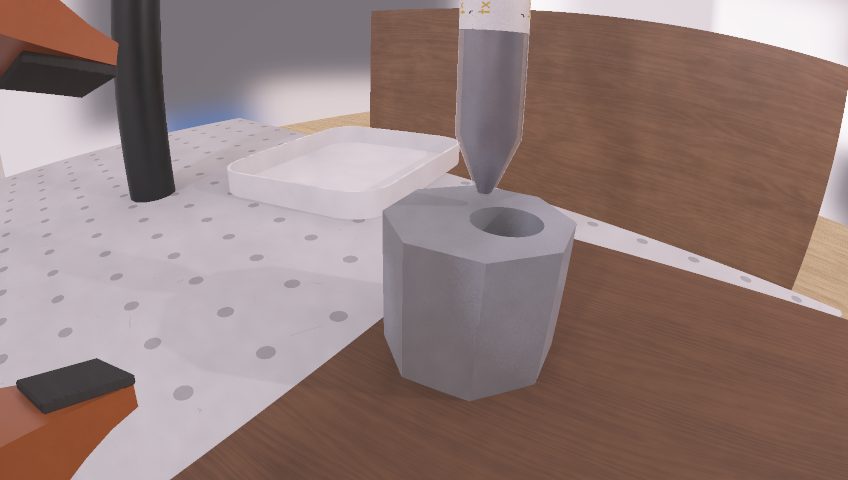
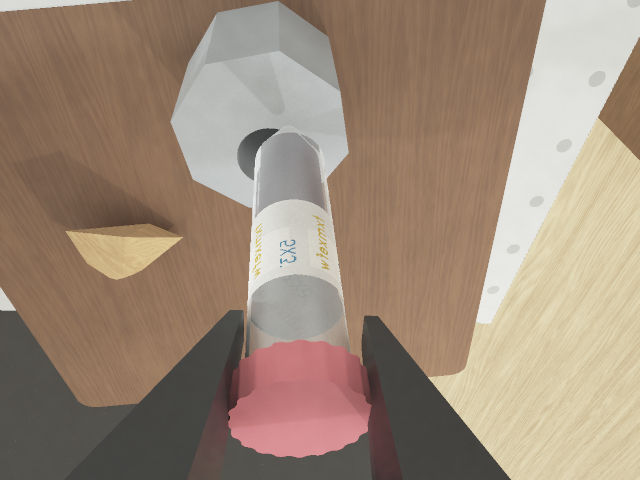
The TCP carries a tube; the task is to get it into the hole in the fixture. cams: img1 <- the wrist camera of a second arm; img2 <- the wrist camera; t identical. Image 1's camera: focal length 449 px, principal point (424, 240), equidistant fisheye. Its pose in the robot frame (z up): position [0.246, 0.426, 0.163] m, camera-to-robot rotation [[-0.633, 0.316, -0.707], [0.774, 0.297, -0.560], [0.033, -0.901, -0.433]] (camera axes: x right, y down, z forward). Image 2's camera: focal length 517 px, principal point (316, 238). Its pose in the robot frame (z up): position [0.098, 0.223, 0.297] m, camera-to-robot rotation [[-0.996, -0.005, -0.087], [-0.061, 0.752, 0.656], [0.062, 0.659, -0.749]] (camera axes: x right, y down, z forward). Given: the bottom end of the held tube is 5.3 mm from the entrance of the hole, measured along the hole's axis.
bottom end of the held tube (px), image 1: (484, 193)
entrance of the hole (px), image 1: (506, 221)
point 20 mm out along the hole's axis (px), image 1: (512, 172)
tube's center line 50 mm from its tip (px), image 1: (492, 74)
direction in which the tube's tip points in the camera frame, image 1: [-0.02, 0.90, 0.43]
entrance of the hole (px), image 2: (270, 157)
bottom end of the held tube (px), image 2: (288, 132)
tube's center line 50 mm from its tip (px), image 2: (291, 202)
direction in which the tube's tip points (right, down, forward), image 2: [-0.06, -0.65, 0.76]
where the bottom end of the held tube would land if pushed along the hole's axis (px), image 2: (288, 126)
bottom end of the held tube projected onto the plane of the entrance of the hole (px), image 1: (483, 205)
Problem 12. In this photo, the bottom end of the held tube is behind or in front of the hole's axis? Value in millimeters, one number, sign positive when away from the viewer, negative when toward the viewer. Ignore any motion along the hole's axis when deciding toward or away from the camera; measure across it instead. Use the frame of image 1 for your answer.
15
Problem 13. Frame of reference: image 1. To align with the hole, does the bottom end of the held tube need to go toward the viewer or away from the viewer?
toward
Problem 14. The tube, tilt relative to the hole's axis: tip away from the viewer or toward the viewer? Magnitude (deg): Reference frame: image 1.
0°
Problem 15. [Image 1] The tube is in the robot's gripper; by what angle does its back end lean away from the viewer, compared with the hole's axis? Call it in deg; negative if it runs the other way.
0
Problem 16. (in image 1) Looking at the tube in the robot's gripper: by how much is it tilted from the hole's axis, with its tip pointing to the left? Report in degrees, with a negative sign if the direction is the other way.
-1
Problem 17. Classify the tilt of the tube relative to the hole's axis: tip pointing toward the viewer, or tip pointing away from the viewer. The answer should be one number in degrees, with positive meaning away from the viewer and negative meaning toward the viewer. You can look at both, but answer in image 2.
1
